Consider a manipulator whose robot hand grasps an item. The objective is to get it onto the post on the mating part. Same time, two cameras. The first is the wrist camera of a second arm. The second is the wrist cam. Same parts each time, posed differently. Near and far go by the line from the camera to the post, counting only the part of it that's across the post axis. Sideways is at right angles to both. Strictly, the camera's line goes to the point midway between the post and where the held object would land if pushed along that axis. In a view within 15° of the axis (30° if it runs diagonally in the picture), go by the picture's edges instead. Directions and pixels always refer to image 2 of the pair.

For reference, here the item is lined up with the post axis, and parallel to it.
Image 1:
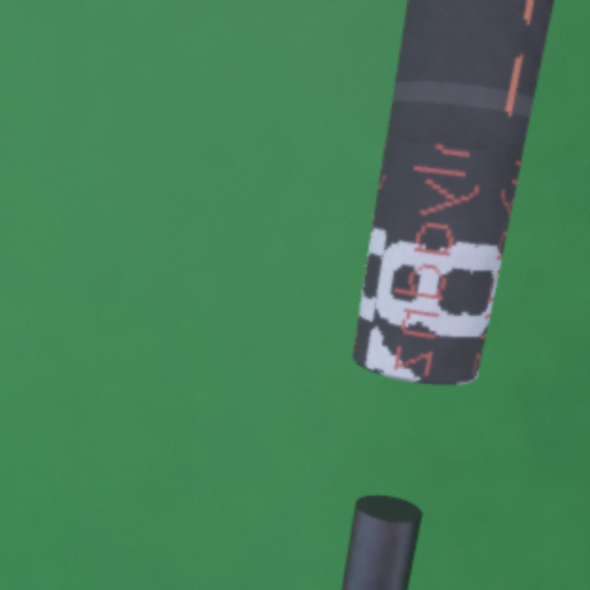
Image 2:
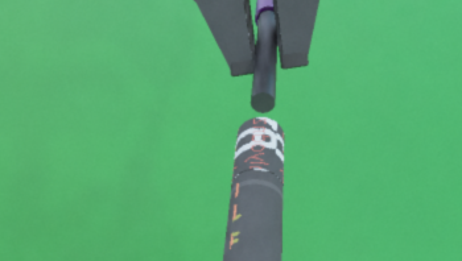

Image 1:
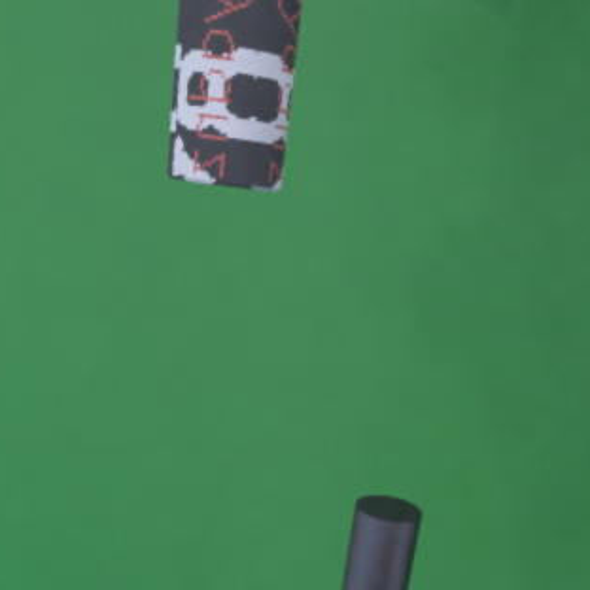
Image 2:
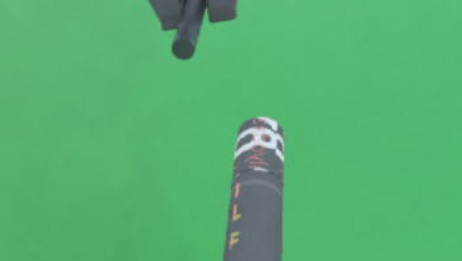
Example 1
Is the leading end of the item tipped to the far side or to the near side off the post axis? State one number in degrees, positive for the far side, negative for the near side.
0.0

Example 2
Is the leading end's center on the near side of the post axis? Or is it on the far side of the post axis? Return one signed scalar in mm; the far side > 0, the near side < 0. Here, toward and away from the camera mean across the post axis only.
+3.7

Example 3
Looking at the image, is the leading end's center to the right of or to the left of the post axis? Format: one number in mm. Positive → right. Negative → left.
+23.2
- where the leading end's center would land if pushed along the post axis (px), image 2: [264, 75]

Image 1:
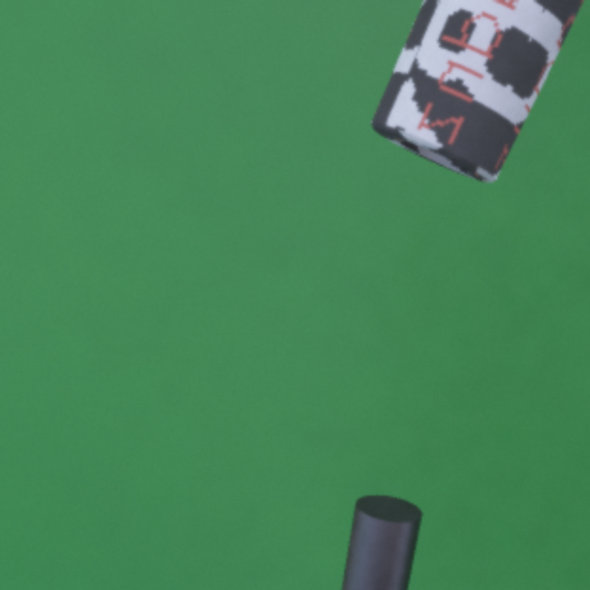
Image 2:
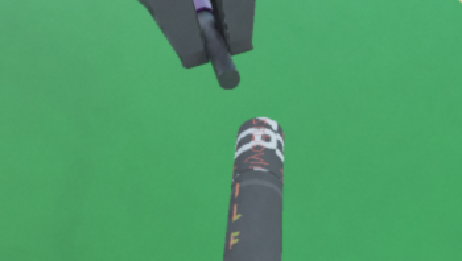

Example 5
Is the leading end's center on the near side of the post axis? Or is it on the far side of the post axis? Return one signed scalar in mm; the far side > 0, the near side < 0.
-0.3

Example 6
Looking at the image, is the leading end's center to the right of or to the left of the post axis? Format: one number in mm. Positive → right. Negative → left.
+1.8
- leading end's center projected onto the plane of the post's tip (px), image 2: [234, 76]

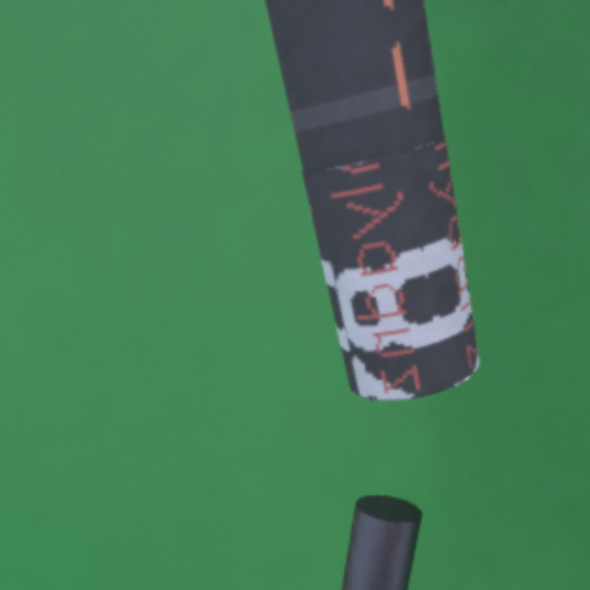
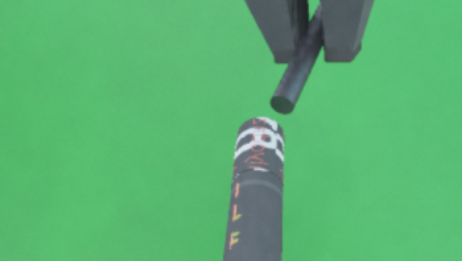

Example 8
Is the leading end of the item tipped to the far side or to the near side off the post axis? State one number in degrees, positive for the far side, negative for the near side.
+16.3

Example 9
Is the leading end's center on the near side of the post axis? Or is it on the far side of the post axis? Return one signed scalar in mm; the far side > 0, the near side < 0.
-2.5

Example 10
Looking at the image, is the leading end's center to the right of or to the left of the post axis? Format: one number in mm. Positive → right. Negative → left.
-1.4
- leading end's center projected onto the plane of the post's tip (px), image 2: [279, 96]

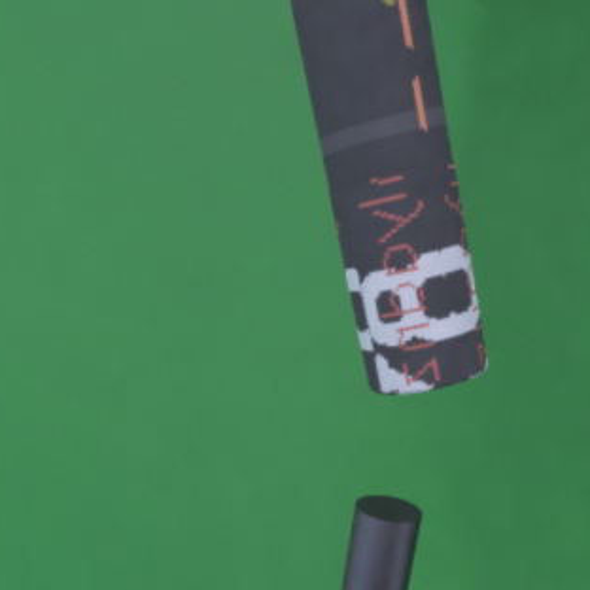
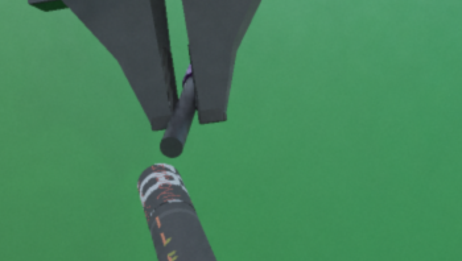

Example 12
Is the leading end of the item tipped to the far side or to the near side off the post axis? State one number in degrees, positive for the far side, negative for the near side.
+8.9

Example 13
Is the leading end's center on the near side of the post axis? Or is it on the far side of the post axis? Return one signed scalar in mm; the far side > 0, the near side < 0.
+4.0
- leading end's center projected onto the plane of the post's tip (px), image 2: [167, 160]
